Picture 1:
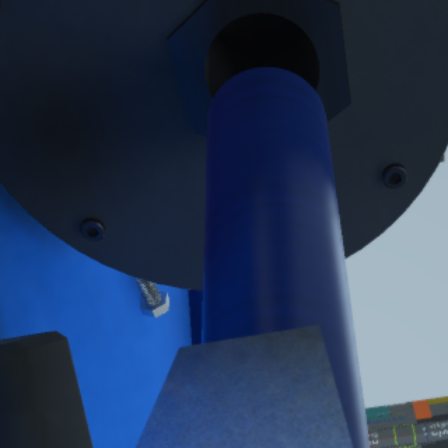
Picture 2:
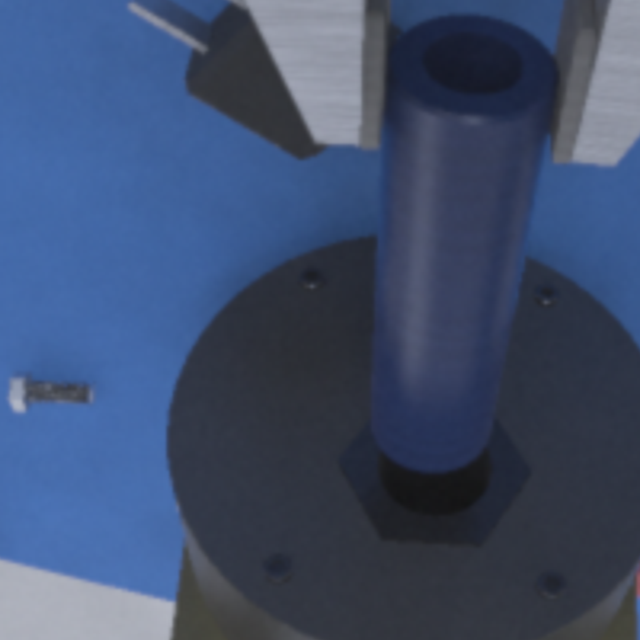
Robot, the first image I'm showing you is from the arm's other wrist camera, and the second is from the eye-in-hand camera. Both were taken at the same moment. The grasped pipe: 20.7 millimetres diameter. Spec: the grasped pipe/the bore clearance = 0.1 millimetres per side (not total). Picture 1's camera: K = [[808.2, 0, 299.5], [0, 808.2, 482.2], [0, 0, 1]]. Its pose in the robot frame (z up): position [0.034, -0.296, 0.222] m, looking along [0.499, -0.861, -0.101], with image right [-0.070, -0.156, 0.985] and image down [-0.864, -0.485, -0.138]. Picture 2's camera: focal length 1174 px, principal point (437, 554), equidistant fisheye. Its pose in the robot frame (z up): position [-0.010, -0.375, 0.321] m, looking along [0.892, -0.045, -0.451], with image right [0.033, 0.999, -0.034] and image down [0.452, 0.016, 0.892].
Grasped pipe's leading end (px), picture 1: (267, 126)
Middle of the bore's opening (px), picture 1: (262, 73)
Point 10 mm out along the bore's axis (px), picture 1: (264, 102)
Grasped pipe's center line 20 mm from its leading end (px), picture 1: (270, 196)
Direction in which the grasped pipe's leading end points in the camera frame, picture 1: [-0.05, -0.81, 0.58]
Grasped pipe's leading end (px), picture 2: (431, 420)
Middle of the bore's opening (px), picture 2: (435, 465)
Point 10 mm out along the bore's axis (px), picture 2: (438, 435)
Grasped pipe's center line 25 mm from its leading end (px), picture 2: (441, 331)
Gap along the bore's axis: 14.9 mm
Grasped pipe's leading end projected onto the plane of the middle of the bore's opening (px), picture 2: (426, 465)
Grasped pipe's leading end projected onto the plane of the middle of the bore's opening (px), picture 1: (264, 82)
